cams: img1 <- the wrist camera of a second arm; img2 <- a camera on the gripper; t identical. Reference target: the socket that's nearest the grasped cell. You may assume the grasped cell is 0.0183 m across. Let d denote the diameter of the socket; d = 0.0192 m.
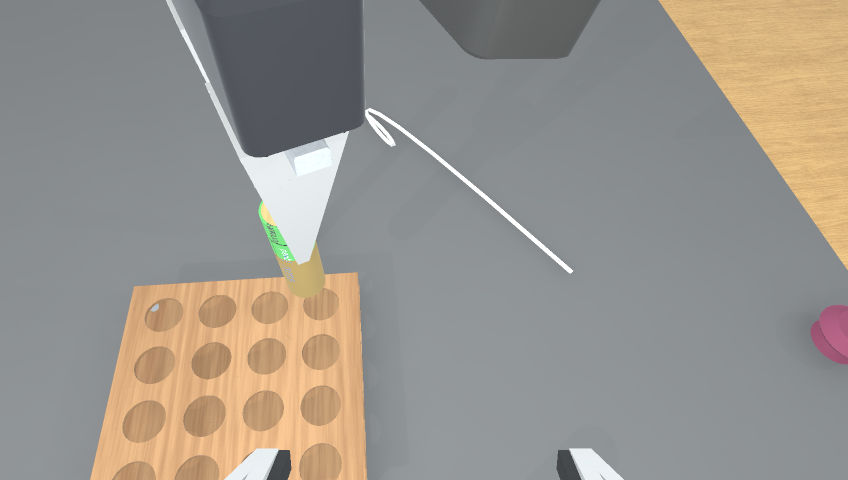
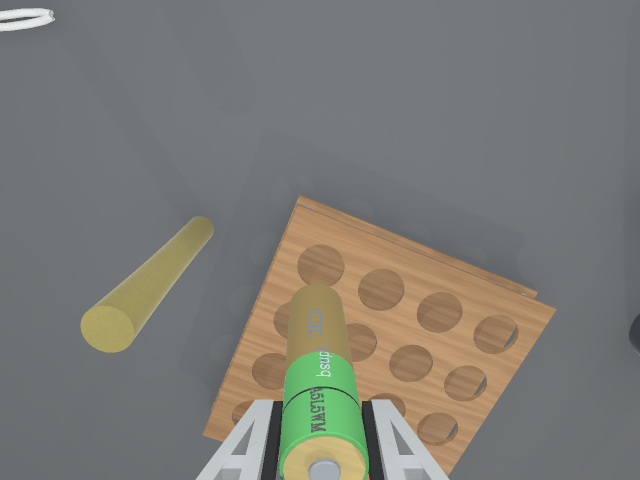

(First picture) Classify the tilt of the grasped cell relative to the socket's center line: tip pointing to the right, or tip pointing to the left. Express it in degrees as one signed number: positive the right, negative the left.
+1
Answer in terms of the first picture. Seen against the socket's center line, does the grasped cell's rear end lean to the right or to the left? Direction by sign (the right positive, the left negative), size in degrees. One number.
-1
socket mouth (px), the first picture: (321, 303)
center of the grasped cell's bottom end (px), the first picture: (306, 281)
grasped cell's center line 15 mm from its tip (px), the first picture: (302, 267)
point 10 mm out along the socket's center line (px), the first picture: (319, 295)
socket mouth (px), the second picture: (320, 266)
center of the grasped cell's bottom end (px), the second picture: (316, 306)
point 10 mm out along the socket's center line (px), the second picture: (320, 276)
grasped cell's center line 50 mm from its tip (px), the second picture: (321, 413)
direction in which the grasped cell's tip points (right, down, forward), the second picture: [-0.04, -0.32, 0.95]
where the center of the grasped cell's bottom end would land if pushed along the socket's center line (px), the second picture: (317, 275)
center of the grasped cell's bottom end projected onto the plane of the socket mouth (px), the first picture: (313, 304)
